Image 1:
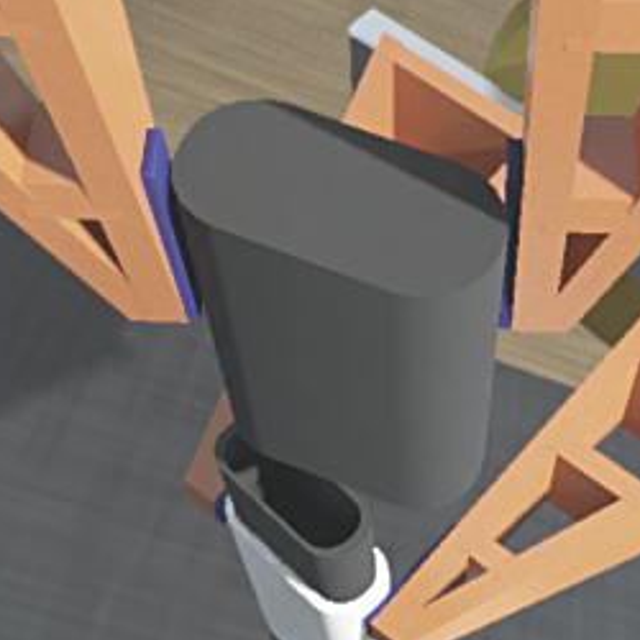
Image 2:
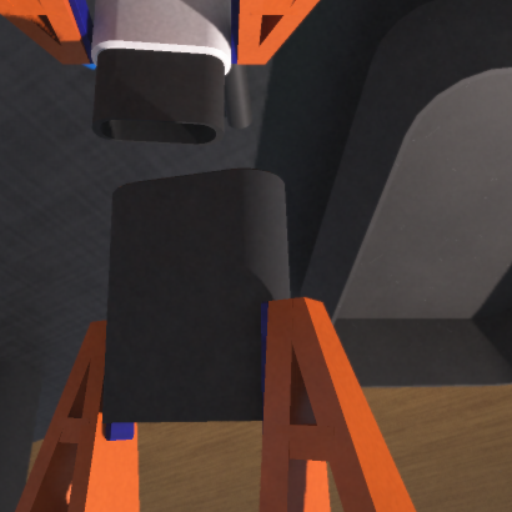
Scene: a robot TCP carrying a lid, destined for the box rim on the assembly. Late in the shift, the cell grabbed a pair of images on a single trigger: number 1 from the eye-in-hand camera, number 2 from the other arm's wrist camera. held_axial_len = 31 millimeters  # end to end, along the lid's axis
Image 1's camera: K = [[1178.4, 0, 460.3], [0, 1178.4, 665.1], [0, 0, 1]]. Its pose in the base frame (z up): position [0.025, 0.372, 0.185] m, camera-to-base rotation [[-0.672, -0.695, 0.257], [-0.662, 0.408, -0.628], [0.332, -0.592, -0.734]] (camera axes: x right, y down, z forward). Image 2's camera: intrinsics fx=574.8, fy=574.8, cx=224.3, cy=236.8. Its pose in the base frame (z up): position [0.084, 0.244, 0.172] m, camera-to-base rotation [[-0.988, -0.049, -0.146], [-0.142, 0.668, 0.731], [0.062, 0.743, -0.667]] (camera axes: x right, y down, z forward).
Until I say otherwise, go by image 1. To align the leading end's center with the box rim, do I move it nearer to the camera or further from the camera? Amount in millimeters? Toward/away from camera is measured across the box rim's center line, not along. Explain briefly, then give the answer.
Image 1: leading end at (358, 430), box rim at (291, 484)
Image 2: leading end at (197, 191), box rim at (158, 132)
Let g be the gap along the axis, d the offset away from image 1's camera, and s the offset to the right in image 1
s ≈ 7.5 mm
In image 1 it looks 3.5 mm out along the axis: 0.5 g + 0.86 d - 0.05 s = 3.5
In image 2 it looks 7.7 mm out along the axis: 0.9 g - 0.23 d - 0.38 s = 7.7
Solving: g = 11.2 mm, d = -2.0 mm
So: Further, 2.0 mm

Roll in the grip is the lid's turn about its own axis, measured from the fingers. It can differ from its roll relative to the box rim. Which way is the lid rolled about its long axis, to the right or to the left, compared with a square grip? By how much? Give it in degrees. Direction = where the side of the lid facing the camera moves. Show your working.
Across its leading end, its midline runs from (241, 386) to (477, 475)
Square in the fingers, that would run from (229, 424) to (487, 436)
So it's rolled about 21° to the left
So: Left, 21 degrees

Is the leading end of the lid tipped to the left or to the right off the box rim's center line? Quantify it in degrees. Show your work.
Leading end at (358, 430)
30 mm back along its center line: (339, 200)
If it were straight, that would be at (326, 201)
The difference has a component of 12.6 px to the right
At about 14.18 px/mm, that's 12.6 / 14.18 = 0.9 mm
Its back end leans asin(0.9 / 30) = 2° that way, so its leading end points to the left
So: Left, 2 degrees

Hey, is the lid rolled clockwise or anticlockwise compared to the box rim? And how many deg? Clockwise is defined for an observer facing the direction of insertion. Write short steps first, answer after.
Across its leading end, its midline runs from (241, 386) to (477, 475)
Matched to the box rim, that would run from (272, 351) to (449, 513)
So it's rolled about 23° anticlockwise
So: Anticlockwise, 23 degrees

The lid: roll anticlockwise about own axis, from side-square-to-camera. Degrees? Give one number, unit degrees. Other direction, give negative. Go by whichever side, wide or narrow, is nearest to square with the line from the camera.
-28
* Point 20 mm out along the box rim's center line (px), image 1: (262, 371)
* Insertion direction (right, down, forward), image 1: [-0.01, 0.35, 0.94]
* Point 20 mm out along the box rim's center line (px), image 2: (153, 259)
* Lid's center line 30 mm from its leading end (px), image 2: (197, 416)
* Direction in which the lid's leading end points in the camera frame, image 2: [-0.02, -0.95, 0.30]
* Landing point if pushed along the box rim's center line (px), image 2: (198, 118)
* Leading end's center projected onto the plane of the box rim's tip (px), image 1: (366, 488)

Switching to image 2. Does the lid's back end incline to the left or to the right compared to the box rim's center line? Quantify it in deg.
Right, 1 degree
